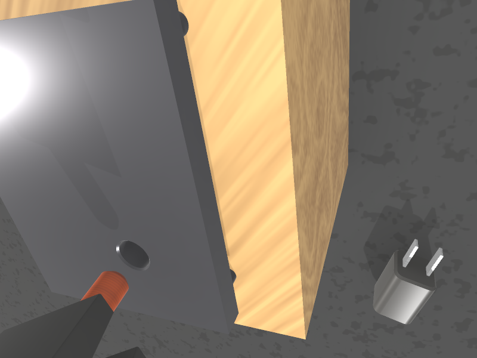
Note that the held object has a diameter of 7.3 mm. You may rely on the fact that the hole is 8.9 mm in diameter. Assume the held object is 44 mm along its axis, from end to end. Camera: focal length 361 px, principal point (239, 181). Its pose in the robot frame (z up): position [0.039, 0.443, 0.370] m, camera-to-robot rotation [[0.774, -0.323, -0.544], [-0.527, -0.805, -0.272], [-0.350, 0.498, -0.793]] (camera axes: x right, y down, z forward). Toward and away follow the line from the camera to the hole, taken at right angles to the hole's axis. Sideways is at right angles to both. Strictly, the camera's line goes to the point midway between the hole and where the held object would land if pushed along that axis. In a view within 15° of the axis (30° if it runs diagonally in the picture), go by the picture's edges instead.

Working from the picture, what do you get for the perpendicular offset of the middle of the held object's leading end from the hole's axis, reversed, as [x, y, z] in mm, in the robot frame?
[0.2, 0.8, 0.0]

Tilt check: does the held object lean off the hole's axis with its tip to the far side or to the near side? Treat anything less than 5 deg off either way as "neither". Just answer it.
neither

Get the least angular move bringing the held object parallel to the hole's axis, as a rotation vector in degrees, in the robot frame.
[-5, 0, 0]

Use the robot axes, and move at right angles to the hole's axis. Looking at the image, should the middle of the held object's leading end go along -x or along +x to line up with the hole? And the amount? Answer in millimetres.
0 mm

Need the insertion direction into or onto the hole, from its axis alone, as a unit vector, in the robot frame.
[0.00, 0.00, -1.00]

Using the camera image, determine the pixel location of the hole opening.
(132, 255)

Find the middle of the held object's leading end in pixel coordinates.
(117, 278)

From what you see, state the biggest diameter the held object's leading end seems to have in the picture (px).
22 px

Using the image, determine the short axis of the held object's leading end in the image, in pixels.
11 px

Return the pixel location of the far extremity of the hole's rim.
(126, 263)

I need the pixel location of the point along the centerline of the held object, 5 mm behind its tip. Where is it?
(105, 295)

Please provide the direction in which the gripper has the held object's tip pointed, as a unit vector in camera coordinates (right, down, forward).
[0.30, -0.57, 0.77]

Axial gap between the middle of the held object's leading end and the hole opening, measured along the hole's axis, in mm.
7 mm

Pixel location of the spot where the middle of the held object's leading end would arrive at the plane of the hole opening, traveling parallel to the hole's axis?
(134, 258)
